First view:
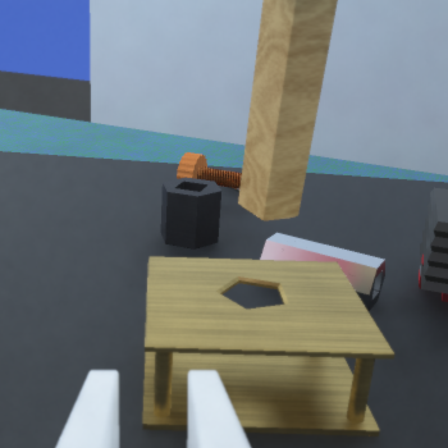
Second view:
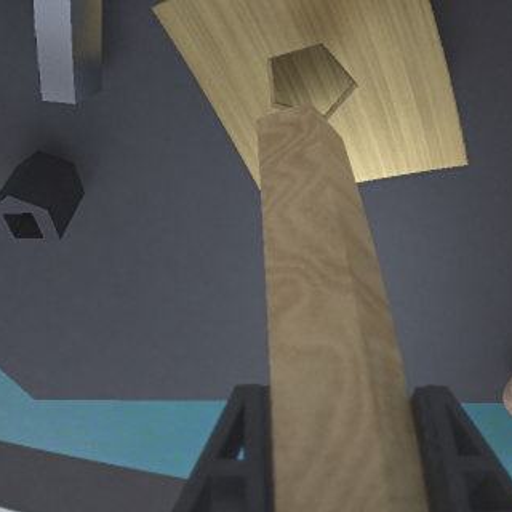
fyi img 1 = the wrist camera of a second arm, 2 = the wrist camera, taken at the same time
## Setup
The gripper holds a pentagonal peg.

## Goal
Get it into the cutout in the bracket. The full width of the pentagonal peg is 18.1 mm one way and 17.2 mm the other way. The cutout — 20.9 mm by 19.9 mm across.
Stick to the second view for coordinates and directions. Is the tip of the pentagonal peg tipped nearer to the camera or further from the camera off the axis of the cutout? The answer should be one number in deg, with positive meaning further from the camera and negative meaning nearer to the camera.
6
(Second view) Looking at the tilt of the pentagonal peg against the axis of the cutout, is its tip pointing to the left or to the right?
left
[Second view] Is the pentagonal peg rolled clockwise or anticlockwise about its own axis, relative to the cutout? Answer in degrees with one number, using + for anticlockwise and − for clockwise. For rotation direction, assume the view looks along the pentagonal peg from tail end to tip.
-1
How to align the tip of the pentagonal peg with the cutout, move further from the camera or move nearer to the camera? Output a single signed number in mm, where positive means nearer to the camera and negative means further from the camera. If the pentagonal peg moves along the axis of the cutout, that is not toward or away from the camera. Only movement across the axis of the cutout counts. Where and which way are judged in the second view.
-2.0
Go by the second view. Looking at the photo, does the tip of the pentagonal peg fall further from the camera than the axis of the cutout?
no
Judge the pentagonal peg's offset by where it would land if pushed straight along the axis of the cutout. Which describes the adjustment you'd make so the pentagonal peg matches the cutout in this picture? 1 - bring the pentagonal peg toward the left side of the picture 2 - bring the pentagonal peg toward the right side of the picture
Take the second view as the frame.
2
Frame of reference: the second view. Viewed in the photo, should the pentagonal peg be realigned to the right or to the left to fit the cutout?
Right
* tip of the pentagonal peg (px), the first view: [269, 208]
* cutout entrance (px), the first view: [253, 292]
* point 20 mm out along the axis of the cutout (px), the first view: [259, 233]
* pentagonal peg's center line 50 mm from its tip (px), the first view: [294, 41]
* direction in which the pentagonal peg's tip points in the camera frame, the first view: [-0.03, 0.84, 0.54]
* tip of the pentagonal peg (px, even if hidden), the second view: [295, 137]
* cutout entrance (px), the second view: [308, 83]
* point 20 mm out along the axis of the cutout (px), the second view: [302, 125]
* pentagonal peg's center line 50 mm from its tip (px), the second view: [324, 317]
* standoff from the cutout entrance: 28.4 mm
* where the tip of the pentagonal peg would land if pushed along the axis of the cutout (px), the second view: [306, 76]
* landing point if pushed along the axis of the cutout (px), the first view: [260, 292]
